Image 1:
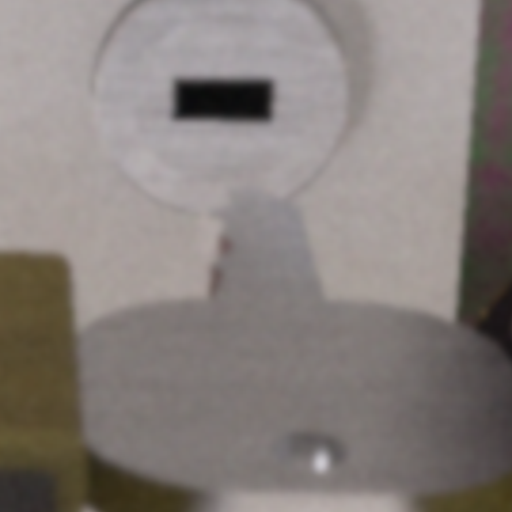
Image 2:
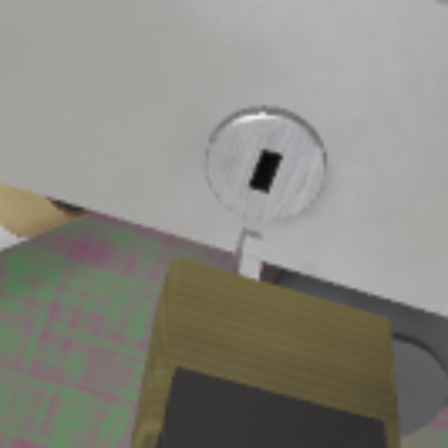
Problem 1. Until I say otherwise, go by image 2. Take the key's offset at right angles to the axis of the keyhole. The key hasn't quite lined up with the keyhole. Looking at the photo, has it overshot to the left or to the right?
It has overshot to the left.
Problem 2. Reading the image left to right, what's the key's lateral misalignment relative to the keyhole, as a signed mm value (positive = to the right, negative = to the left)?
-1 mm
